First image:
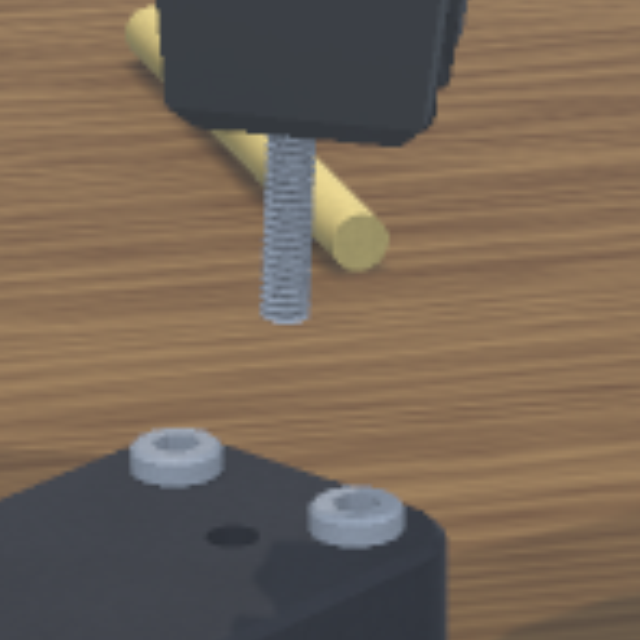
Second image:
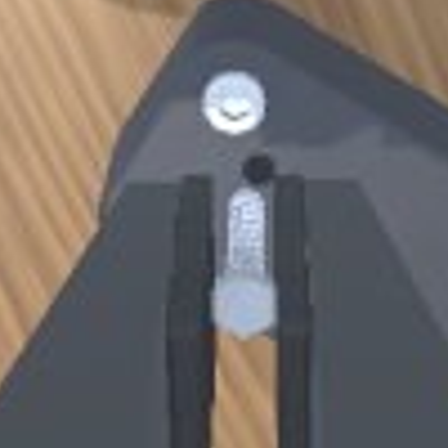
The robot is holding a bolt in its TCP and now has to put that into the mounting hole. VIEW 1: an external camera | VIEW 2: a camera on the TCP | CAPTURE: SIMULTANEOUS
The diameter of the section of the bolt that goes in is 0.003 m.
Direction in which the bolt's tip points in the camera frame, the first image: [-0.09, 0.91, 0.41]
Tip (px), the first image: [284, 315]
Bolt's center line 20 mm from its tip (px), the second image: [244, 308]
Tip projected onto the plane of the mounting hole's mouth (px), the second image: [252, 138]
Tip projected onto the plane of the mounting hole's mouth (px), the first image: [288, 535]
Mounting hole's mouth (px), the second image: [259, 170]
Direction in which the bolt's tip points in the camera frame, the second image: [0.00, -0.42, 0.91]
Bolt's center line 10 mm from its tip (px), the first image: [290, 158]
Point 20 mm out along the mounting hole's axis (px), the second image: [251, 270]
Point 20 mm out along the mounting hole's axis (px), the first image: [226, 224]
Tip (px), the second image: [246, 205]
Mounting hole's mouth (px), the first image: [232, 536]

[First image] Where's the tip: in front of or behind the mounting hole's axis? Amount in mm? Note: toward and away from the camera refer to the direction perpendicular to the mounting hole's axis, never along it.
0.0 mm

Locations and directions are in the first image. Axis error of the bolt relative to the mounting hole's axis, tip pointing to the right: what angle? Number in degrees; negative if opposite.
-2.7
